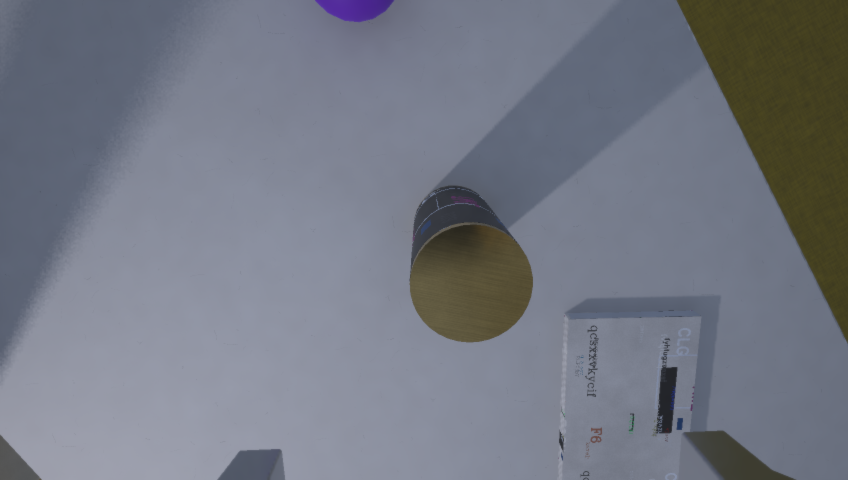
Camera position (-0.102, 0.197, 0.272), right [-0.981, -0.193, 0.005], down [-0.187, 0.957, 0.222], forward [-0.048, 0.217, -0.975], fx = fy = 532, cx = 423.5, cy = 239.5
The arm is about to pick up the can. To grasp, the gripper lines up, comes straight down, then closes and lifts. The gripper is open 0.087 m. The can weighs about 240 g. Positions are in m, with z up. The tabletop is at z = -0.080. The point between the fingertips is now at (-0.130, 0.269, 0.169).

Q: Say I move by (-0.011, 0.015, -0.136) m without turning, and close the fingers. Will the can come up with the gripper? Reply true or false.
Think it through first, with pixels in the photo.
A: Open fingertips: (375, 322) and (557, 314)
Their height above the table: 0.114 m
Way in: clear.
The fingers overlap it by 0.020 m from their tips.
They meet a corner or a slope.
That's too steep for friction to hold.
Answer: false
